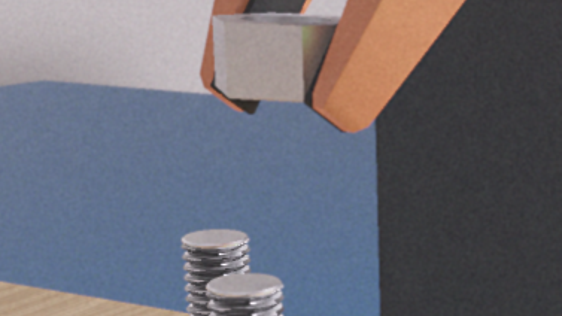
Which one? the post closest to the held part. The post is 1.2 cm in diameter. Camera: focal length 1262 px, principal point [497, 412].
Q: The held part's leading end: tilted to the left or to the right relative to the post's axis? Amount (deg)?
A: left, 1 degree
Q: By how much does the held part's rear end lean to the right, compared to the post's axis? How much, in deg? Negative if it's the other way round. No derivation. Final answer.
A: 1
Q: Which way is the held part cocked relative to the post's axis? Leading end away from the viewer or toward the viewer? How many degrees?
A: 0 degrees
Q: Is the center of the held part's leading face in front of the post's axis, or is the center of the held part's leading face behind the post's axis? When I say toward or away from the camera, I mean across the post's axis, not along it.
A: in front
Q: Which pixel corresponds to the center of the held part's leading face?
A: [287, 91]
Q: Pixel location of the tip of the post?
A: [244, 282]
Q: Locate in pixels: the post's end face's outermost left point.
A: [206, 283]
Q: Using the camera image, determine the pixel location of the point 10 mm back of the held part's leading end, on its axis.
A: [285, 20]
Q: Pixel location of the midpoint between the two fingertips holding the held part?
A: [276, 109]
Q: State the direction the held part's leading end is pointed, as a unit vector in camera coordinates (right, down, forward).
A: [-0.03, 0.93, 0.37]
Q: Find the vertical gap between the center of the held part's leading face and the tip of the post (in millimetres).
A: 29.1 mm
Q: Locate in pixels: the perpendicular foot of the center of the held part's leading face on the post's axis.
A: [232, 90]
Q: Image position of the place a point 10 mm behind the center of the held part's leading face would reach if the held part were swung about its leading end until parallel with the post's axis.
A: [284, 20]
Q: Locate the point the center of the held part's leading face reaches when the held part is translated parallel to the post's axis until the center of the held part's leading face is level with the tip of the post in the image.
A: [297, 284]
